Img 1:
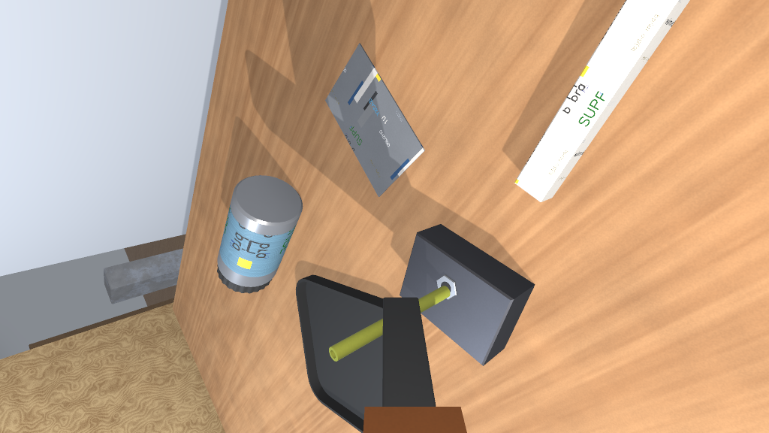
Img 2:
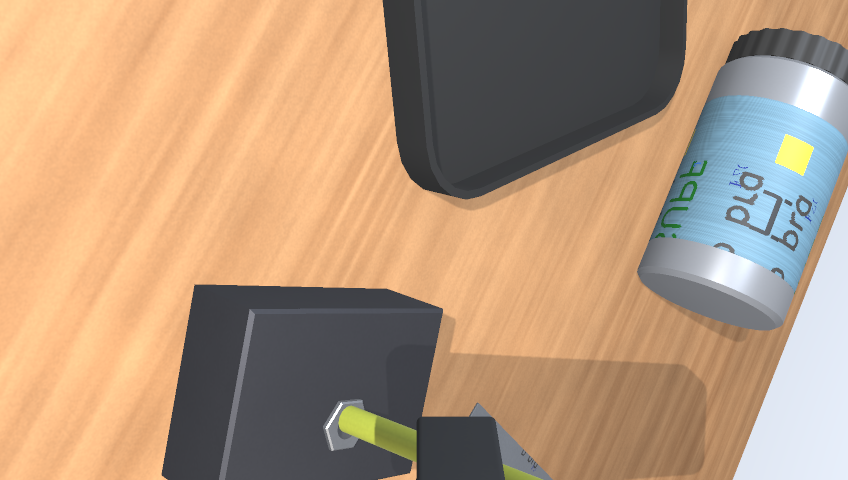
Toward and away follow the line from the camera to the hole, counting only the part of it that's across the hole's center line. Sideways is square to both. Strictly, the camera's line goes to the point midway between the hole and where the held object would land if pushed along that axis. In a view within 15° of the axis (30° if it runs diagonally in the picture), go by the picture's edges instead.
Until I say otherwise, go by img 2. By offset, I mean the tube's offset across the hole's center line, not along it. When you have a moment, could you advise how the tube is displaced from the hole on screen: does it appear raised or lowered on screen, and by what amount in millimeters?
Raised, 2 mm
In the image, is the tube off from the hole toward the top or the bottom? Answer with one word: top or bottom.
top
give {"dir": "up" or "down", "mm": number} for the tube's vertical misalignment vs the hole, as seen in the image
{"dir": "up", "mm": 2}
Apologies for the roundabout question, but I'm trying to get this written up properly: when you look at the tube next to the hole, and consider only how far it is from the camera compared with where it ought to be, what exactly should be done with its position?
Move it farther from the camera
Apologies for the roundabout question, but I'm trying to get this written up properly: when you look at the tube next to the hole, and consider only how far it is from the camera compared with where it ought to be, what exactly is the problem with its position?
It's too close to the camera
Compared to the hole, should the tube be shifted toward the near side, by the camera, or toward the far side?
Toward the far side, 2 mm.
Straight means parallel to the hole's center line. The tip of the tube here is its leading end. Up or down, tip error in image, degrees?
Down 4°
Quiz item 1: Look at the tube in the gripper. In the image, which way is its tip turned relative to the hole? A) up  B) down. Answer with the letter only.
B
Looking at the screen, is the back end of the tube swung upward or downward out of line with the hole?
upward
